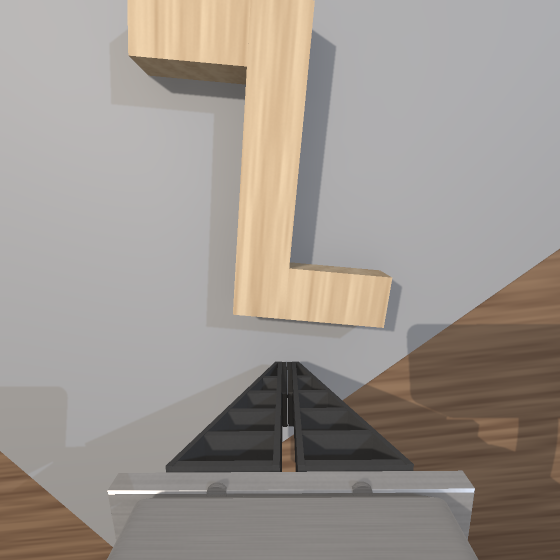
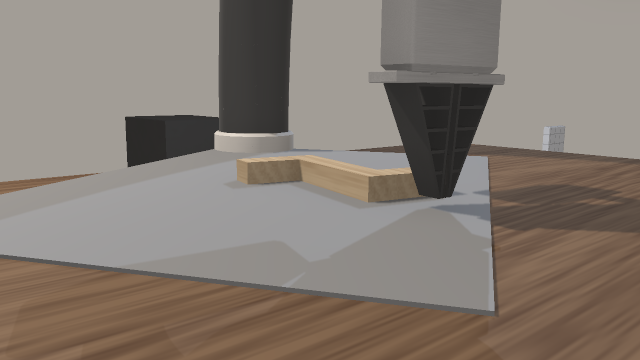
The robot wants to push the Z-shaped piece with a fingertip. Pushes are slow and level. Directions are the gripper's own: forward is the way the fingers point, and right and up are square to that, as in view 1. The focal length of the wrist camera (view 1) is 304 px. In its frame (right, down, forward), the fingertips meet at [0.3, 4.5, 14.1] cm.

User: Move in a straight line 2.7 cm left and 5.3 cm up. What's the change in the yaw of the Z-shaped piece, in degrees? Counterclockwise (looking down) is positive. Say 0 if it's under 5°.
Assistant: -11

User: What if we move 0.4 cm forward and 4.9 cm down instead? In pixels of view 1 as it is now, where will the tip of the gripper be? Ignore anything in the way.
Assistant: [288, 458]

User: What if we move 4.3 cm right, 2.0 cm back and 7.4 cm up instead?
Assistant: [409, 209]

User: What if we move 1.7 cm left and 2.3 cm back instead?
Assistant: [243, 407]
